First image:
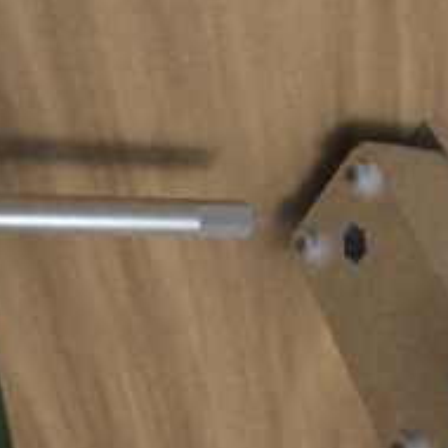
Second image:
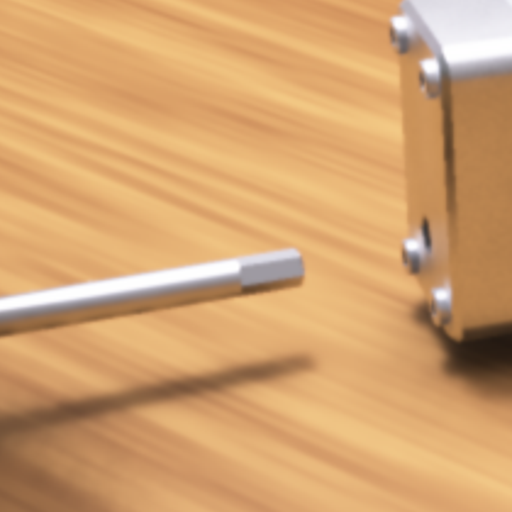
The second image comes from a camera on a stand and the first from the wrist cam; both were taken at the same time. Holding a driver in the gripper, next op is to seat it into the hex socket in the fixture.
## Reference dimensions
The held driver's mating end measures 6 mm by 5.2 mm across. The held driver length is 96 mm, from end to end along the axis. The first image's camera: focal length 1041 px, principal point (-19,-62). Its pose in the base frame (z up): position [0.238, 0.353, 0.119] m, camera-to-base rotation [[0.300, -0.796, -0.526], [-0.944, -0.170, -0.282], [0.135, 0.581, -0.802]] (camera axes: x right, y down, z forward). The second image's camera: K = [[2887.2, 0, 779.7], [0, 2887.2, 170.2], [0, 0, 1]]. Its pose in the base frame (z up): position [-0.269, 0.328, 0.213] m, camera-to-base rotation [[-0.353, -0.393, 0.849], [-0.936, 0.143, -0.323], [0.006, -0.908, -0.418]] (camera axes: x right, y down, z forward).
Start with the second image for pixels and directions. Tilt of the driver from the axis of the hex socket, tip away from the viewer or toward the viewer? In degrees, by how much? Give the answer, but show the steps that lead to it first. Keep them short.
If it were straight, the driver would be seen about 81° from end-on
It's seen about 76° from end-on
Its back end leans 81 - 76 = 5° toward the viewer, so its tip points away from the viewer
Final answer: 5 degrees away
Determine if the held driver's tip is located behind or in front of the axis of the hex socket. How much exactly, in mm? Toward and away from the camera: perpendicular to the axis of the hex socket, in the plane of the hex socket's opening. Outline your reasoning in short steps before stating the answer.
The second image: tip at (300,267), hex socket at (426,234)
The first image: tip at (246,218), hex socket at (353,243)
Let g be the gap along the axis, d the offset away from the second image's camera, and s the offset downward in the second image
s ≈ 2.0 mm
In the second image it looks 19.6 mm out along the axis: 0.98 g + 0.2 d = 19.6
In the first image it looks -2.2 mm across the axis (down is positive): -0.93 d - 0.37 s = -2.2
Solving: g = 19.7 mm, d = 1.6 mm
Final answer: 1.6 mm behind
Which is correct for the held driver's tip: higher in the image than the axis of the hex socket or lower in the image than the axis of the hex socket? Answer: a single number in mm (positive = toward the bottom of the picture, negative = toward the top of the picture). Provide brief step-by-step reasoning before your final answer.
Tip at (300,267), hex socket at (426,234)
Gap along the axis ≈ 19.7 mm
Pushed straight in, it lands at (426,247)
Its miss has a component of 12.6 px toward the bottom of the picture
Scale that way ≈ 6.46 px/mm
Offset = 12.6 / 6.46 = 2.0 mm
Final answer: 2.0
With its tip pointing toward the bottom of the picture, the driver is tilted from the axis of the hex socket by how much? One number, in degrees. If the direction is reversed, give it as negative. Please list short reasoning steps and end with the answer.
Tip at (300,267)
30 mm back along its center line: (104,299)
If it were straight, that would be at (101,297)
The difference has a component of 2.4 px toward the bottom of the picture
At about 6.71 px/mm, that's 2.4 / 6.71 = 0.4 mm
Its back end leans asin(0.4 / 30) = 1° that way, so its tip points toward the top of the picture
Final answer: -1
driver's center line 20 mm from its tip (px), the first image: (133,215)
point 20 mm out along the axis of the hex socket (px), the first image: (248,232)
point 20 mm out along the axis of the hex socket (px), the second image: (298,254)
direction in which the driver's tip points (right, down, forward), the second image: [0.90, -0.15, 0.40]
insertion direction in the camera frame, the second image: [0.94, -0.14, 0.32]
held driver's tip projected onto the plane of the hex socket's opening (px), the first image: (348,229)
